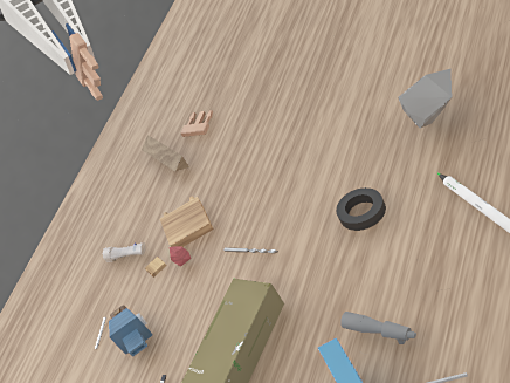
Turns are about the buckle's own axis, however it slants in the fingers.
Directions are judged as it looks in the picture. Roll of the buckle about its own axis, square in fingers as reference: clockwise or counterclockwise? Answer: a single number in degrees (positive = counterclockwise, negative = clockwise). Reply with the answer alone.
-10
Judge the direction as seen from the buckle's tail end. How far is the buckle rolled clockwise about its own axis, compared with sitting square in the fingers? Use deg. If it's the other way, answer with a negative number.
-10
